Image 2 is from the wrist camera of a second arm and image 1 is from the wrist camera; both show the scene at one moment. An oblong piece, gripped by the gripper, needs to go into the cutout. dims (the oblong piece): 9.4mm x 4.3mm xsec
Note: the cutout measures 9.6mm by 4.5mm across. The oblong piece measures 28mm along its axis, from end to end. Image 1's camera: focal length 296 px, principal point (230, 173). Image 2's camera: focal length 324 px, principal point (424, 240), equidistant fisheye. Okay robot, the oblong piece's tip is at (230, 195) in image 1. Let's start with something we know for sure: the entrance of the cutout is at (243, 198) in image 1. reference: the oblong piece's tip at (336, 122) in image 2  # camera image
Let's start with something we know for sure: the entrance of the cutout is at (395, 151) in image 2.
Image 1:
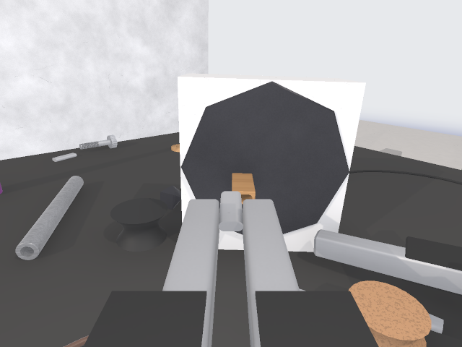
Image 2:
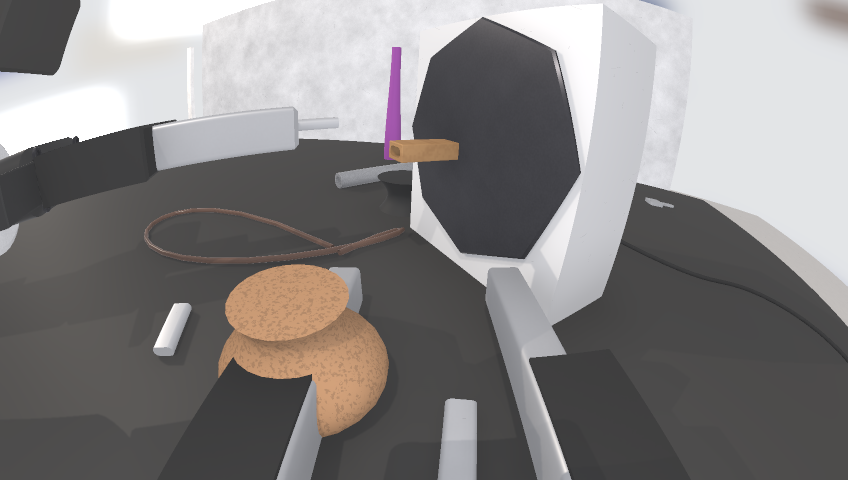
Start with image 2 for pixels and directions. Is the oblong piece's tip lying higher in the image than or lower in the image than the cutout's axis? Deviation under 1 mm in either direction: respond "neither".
Higher

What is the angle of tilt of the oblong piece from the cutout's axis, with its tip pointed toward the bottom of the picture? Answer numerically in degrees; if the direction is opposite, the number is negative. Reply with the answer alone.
0

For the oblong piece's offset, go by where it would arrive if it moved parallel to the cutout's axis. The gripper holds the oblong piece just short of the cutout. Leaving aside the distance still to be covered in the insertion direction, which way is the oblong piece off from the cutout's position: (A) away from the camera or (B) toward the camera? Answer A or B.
A

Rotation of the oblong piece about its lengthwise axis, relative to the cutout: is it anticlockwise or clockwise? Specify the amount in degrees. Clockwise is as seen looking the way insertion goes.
2° anticlockwise
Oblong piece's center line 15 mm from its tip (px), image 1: (230, 210)
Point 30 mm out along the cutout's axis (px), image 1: (246, 226)
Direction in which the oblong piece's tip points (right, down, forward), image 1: [0.00, -0.36, 0.93]
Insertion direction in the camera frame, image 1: [0.00, -0.36, 0.93]
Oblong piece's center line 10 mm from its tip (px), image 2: (312, 124)
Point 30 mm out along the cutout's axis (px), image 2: (325, 156)
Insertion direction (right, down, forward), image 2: [0.86, -0.17, 0.48]
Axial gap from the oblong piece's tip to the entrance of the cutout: 23.6 mm
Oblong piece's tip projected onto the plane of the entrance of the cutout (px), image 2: (388, 120)
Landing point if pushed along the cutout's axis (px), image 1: (230, 176)
